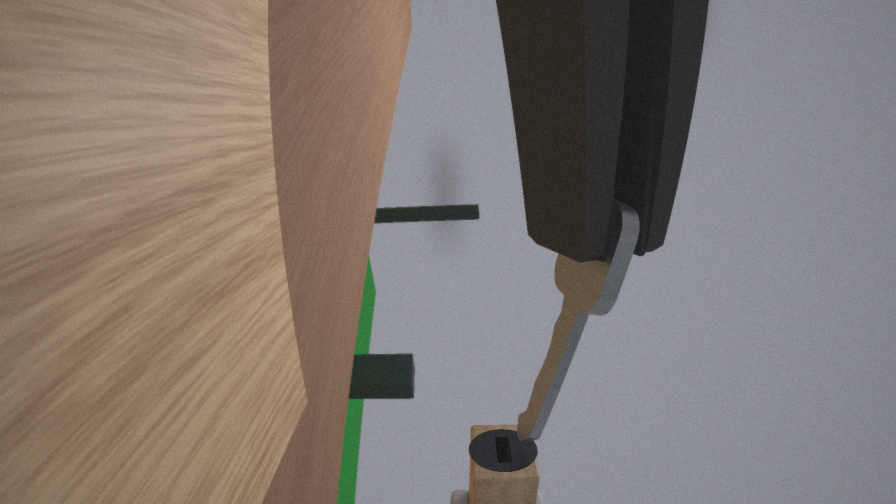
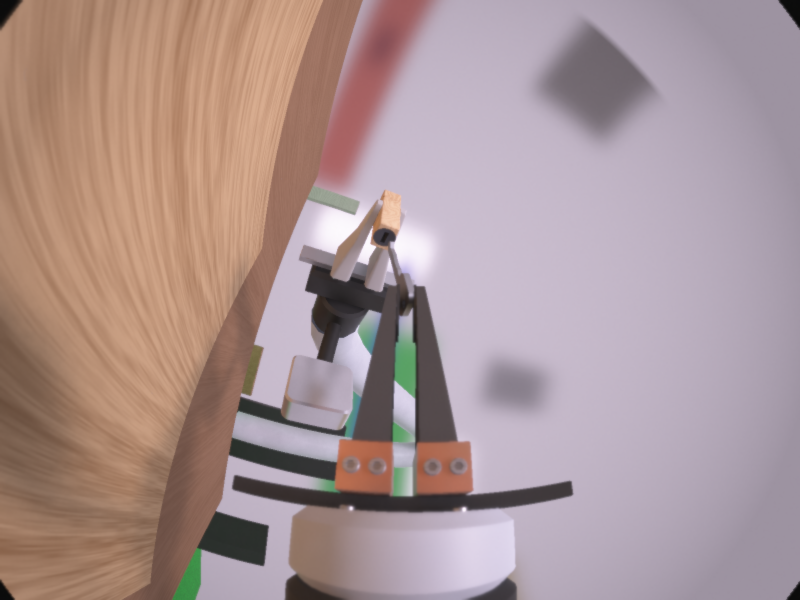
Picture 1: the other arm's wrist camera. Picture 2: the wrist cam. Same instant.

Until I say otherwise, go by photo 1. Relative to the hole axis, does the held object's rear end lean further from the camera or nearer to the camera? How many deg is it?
3° further
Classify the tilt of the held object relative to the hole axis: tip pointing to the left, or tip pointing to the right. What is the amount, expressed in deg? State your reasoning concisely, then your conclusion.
Tip at [523, 438]
30 mm back along its center line: [577, 297]
If it were straight, that would be at [534, 293]
The difference has a component of 43.2 px to the right
At about 5.92 px/mm, that's 43.2 / 5.92 = 7.3 mm
Its rear end leans asin(7.3 / 30) = 14° that way, so its tip points to the left
So: 14° left
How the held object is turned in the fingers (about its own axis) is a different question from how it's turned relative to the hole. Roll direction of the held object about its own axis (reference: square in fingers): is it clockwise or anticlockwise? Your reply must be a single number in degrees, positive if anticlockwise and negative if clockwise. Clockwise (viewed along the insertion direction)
-15
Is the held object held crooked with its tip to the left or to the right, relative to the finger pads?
left
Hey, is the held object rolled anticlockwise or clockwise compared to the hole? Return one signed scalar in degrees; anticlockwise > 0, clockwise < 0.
9
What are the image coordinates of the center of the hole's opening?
[503, 449]
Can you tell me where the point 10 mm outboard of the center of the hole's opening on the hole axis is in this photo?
[506, 408]
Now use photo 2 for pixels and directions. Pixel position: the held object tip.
[390, 242]
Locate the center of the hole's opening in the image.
[384, 237]
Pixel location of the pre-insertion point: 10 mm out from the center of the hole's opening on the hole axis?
[383, 248]
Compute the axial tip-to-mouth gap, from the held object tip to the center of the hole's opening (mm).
2.9
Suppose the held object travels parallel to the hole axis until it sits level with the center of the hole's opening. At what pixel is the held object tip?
[390, 239]
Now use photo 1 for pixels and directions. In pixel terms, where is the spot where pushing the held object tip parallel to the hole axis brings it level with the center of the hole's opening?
[522, 449]
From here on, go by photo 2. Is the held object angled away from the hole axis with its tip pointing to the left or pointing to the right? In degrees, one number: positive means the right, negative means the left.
-14
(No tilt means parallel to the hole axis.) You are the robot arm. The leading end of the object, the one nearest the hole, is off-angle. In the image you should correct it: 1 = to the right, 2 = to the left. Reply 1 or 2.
1
